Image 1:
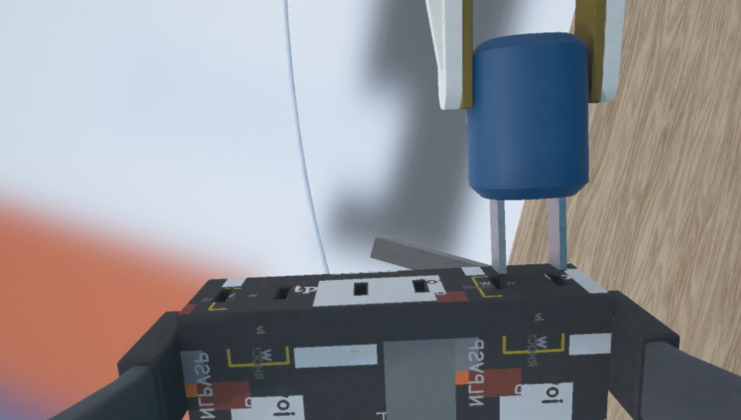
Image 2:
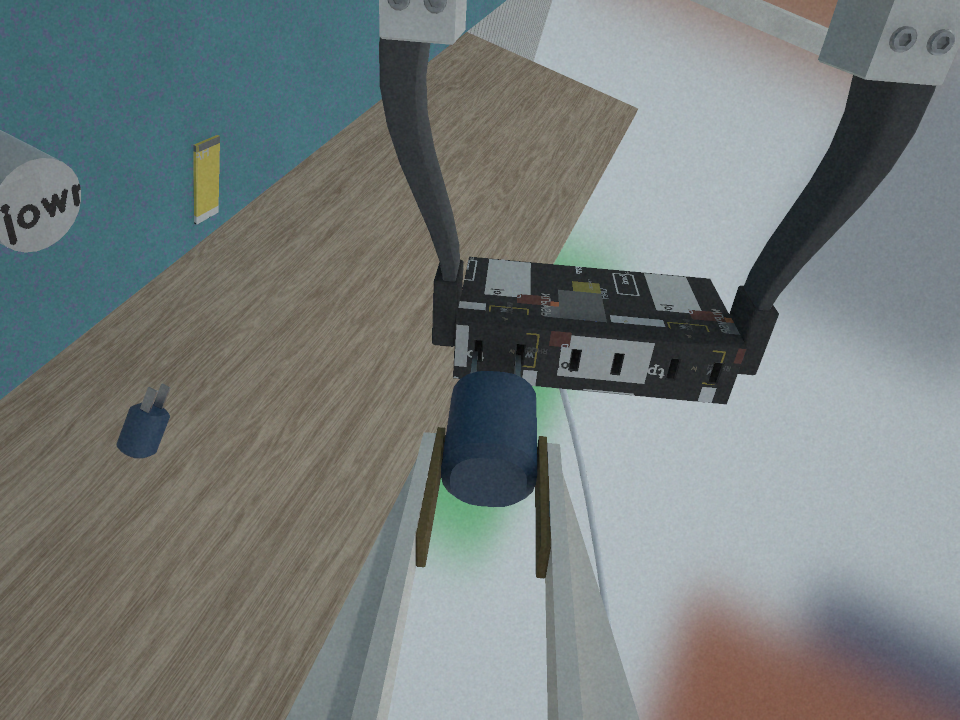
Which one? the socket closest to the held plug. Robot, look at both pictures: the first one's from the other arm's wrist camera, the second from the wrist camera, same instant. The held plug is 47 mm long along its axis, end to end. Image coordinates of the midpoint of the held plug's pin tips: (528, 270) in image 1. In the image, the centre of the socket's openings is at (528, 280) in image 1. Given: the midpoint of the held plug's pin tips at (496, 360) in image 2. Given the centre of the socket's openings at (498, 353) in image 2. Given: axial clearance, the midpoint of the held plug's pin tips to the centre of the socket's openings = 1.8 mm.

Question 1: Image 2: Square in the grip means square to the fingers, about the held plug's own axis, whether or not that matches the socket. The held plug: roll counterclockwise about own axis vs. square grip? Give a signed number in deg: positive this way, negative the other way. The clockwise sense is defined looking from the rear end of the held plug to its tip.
0.0
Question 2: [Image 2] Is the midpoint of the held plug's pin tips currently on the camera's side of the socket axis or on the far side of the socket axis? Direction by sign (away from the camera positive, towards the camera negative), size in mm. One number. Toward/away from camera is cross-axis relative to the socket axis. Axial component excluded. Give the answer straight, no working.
1.6
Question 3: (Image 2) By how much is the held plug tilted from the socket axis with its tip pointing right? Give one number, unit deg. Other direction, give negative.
-0.7
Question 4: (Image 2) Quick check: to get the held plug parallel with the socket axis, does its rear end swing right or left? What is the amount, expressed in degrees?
Left, 0.7°
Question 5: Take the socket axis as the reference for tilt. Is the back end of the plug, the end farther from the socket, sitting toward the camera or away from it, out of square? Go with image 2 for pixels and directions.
Away from it
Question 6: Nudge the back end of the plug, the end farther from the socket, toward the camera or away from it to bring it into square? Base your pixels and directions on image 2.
Toward the camera
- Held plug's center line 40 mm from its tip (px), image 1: (523, 79)
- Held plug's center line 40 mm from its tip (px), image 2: (489, 460)
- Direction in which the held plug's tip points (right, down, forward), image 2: [0.06, -0.62, 0.78]
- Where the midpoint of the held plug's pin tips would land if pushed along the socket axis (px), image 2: (496, 357)
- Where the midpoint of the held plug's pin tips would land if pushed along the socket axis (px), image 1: (528, 278)
